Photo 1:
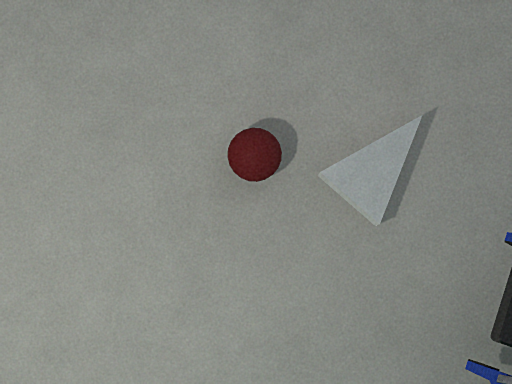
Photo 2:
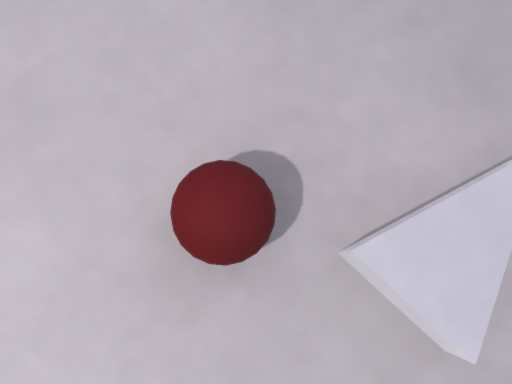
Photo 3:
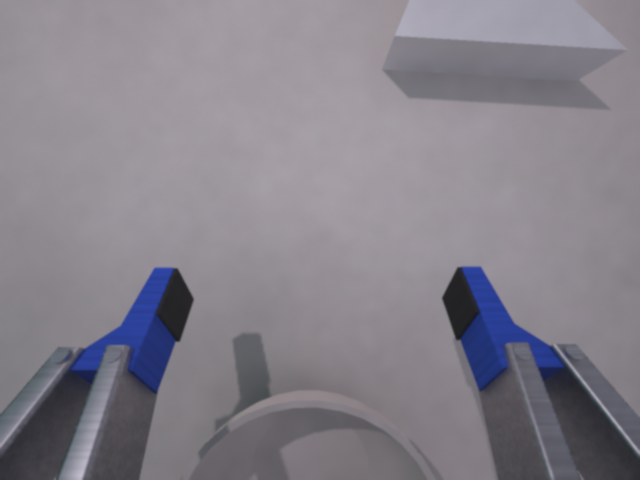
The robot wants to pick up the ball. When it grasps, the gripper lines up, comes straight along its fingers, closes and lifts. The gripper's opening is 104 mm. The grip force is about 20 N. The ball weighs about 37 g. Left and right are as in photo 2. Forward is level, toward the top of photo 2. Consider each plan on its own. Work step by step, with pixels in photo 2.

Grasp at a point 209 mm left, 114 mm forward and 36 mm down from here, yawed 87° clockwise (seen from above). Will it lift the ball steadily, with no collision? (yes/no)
Open fingertips: (108, 231) and (307, 294)
Their height above the table: 10 mm
Way in: clear.
The fingers overlap it by 10 mm from their tips.
They only catch its edge, so the first finger pushes it aside.
Answer: no

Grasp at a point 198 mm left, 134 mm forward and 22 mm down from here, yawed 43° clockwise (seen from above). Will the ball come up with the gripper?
Open fingertips: (125, 270) and (324, 171)
Their height above the table: 24 mm
Way in: clear.
The fingers overlap it by 22 mm from their tips.
Width at the pads: 48 mm
Once gripped, the pads press on it about 10° from head-on.
Weight: about 37 g
Center of mass: (223, 212)
The pads can hold that.
Answer: Yes.

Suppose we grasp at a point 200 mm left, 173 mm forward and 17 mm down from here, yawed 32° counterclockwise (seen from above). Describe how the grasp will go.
Open fingertips: (205, 40) and (245, 244)
Their height above the table: 29 mm
Way in: a finger hits the ball at (251, 242).
Answer: A finger hits the ball on the way in.

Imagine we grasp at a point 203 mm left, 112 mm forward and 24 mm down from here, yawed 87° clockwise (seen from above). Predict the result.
Open fingertips: (112, 234) and (325, 301)
Their height above the table: 22 mm
Way in: clear.
The fingers overlap it by 6 mm from their tips.
They only catch its edge, so the first finger pushes it aside.
Answer: A finger catches its edge, and pushes it aside.
